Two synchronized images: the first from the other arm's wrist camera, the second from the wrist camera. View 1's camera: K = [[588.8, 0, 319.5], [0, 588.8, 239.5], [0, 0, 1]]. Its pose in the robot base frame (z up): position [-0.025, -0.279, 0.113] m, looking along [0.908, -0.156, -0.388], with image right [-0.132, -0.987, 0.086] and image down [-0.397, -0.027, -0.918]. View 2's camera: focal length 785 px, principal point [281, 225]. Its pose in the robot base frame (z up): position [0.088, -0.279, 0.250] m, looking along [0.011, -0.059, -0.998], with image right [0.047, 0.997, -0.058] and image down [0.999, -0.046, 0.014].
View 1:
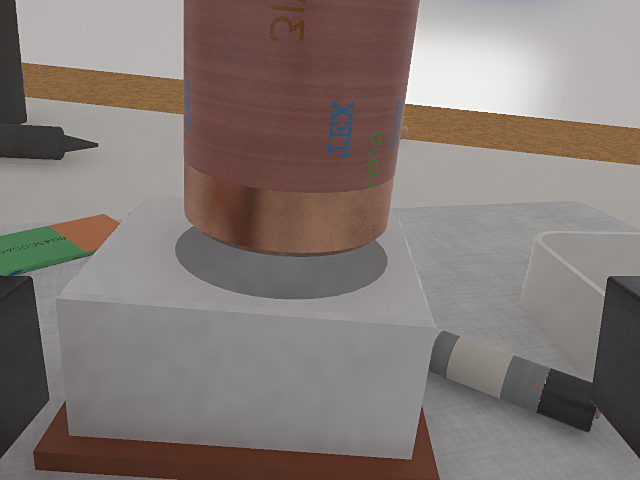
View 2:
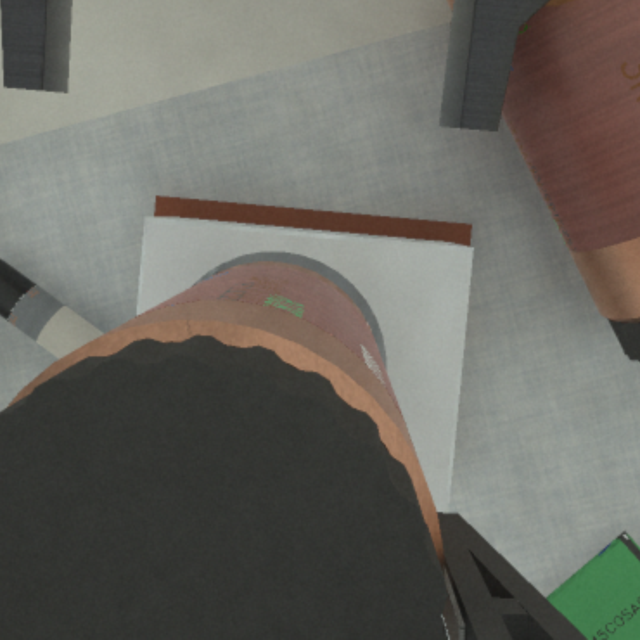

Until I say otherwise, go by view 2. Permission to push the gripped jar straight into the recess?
Yes. It's lined up and straight, so push it straight in.
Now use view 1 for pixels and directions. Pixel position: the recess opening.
[282, 248]
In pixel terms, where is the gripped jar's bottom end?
[286, 217]
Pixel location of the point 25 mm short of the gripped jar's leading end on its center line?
[293, 127]
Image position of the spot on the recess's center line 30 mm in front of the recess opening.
[290, 143]
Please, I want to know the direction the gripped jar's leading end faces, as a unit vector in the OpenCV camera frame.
[-0.09, 0.92, 0.39]
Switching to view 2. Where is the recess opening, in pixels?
[272, 364]
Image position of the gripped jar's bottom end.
[268, 371]
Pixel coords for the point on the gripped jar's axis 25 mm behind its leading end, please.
[259, 394]
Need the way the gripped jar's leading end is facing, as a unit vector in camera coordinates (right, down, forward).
[0.06, -0.02, 1.00]
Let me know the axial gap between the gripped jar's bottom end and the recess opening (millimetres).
9.2
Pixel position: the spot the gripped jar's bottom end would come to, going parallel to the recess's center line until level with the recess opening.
[271, 364]
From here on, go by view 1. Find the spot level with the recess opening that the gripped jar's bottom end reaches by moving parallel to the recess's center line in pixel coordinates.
[284, 248]
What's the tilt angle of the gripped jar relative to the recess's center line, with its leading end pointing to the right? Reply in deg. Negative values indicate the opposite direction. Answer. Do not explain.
-0.1
